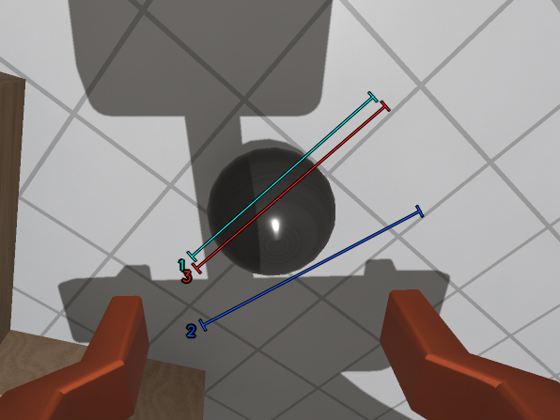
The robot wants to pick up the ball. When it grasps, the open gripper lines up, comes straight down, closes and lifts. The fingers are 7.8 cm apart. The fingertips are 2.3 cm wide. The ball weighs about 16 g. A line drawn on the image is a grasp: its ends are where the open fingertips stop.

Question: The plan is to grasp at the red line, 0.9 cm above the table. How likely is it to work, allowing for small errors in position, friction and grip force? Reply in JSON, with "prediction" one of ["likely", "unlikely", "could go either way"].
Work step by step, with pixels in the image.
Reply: Open fingertips: (196, 268) and (385, 106)
Way in: clear.
The fingers overlap it by 2.8 cm from their tips.
Width at the pads: 3.6 cm
Once gripped, the pads press on it head-on.
Weight: about 16 g
Center of mass: (270, 211), 0.3 cm horizontally from the middle of where it's gripped
The pads can hold that.
Answer: {"prediction": "likely"}
